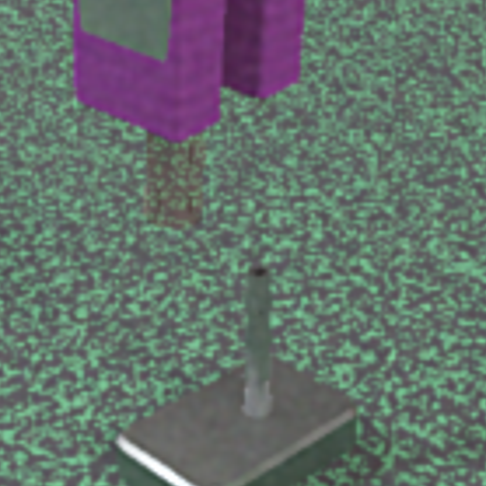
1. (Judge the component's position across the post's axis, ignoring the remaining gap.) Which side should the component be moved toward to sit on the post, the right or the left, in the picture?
right
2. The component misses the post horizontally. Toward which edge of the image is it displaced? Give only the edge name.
left
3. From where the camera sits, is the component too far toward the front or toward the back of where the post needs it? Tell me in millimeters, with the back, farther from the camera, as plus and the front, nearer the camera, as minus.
+4 mm
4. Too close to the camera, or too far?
Too far.
